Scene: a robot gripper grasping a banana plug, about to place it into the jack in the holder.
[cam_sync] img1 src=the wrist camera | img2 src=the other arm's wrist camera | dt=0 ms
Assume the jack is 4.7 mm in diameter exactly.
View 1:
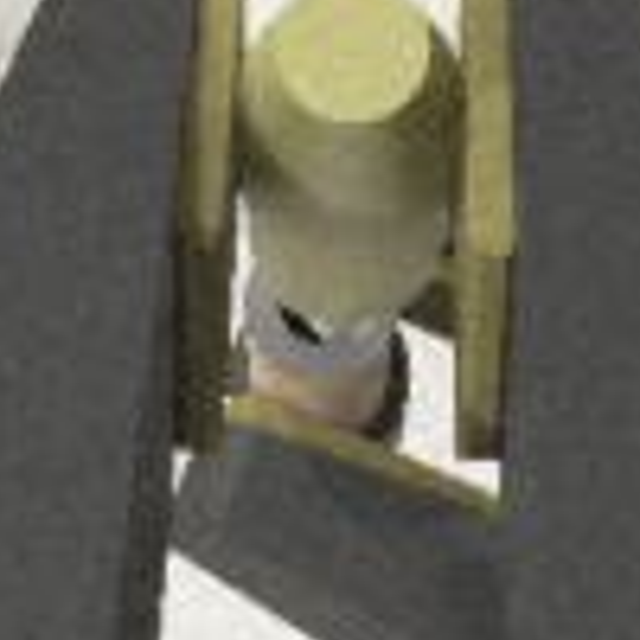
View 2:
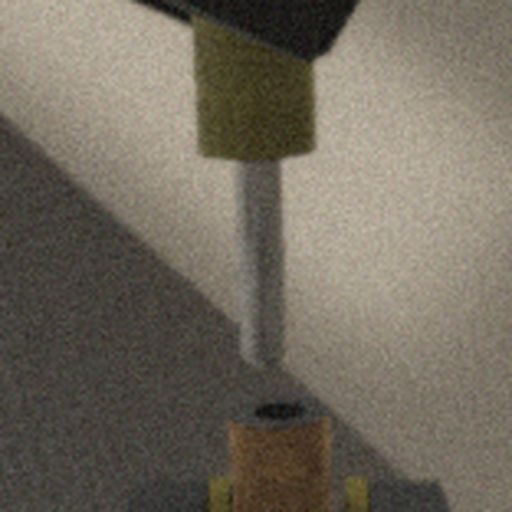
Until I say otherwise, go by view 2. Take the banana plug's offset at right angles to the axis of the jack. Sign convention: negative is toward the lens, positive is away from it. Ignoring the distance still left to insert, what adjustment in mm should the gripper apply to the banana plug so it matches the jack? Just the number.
1.7
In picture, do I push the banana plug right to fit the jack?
Yes
